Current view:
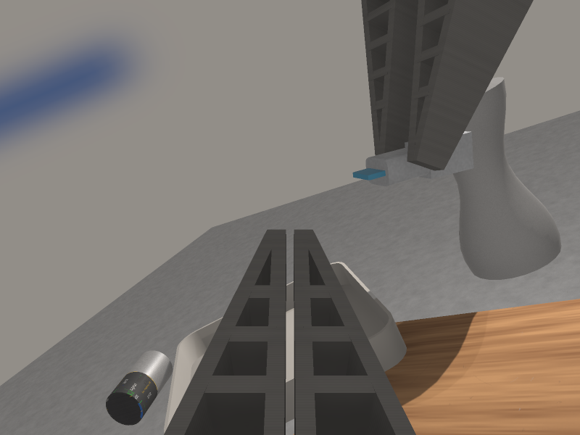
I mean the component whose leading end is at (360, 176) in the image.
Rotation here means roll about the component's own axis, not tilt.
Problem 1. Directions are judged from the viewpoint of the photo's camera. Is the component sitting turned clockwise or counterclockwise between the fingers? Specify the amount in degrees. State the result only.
Clockwise, 9 degrees
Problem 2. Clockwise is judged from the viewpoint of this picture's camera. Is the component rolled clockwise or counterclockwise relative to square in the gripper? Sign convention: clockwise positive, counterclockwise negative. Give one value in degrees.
9
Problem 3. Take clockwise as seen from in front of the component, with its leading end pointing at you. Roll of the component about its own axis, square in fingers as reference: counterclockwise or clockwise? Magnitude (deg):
Clockwise, 9 degrees
